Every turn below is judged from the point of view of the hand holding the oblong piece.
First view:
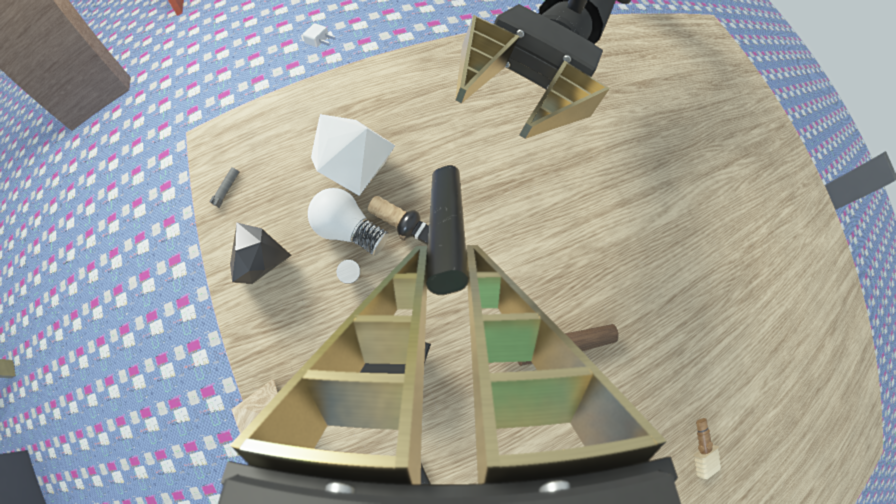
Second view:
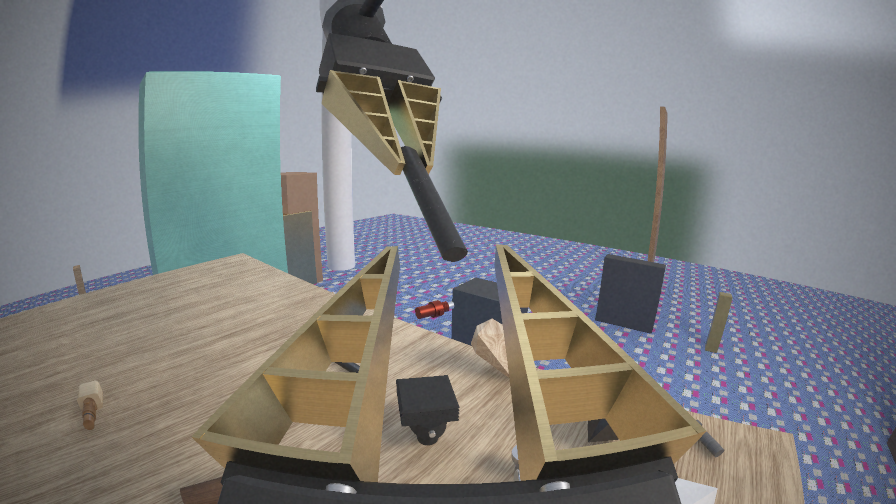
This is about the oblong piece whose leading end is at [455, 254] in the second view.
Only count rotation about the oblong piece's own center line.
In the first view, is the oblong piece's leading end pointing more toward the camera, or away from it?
Away
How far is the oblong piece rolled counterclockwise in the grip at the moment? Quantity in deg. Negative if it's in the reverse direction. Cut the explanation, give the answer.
20
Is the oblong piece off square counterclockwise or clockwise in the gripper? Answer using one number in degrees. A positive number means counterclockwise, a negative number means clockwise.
20
